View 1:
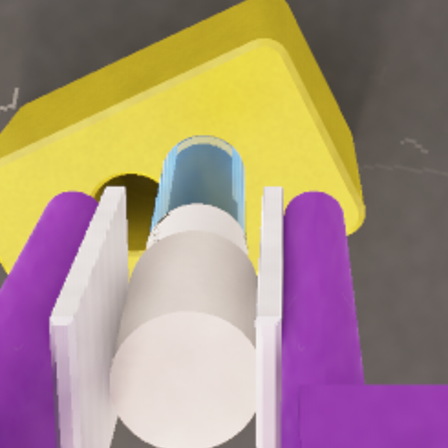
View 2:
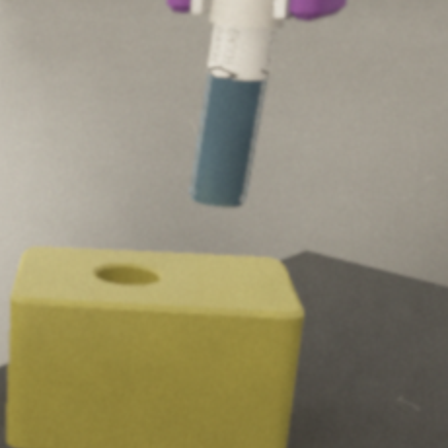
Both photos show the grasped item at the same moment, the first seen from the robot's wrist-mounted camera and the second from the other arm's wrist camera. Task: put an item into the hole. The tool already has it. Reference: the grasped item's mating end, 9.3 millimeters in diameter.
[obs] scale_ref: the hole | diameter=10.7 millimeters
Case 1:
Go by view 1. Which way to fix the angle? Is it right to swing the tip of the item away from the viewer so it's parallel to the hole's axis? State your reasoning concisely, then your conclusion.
If it were straight, the item would be seen about 23° from end-on
It's seen about 21° from end-on
Its back end leans 23 - 21 = 2° toward the viewer, so its tip points away from the viewer
Answer: no
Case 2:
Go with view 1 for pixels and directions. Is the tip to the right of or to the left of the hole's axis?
right
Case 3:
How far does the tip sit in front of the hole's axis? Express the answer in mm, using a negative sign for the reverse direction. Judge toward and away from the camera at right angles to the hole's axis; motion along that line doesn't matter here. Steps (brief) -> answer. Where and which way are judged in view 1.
View 1: tip at (203, 171), hole at (132, 214)
View 2: tip at (216, 200), hole at (127, 273)
Let g be the gap along the axis, d the offset away from view 1's camera, and s the offset to the right in view 1
s ≈ 6.8 mm
In view 1 it looks -7.0 mm out along the axis: 0.44 g + 0.9 d - 0.05 s = -7.0
In view 2 it looks 13.0 mm out along the axis: 0.95 g - 0.25 d - 0.21 s = 13.0
Solving: g = 11.7 mm, d = -13.1 mm
Answer: 13.1
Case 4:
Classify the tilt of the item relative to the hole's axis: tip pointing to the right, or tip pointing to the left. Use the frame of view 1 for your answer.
left
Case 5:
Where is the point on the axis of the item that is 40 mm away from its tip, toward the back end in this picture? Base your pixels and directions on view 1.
(188, 363)
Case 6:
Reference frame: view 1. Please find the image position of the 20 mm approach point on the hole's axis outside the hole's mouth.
(104, 294)
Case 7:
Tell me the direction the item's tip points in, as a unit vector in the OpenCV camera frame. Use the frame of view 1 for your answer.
[-0.05, -0.19, 0.98]
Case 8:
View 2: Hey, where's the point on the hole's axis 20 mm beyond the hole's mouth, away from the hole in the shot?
(135, 156)
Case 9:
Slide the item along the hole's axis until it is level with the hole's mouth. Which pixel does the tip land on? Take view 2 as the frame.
(210, 268)
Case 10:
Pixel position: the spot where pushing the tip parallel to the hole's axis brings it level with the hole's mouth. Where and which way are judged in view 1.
(211, 134)
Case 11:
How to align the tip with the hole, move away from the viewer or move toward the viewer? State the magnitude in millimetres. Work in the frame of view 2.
toward, 6.1 mm
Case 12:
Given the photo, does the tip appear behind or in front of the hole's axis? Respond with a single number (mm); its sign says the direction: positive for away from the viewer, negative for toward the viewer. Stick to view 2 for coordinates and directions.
6.1
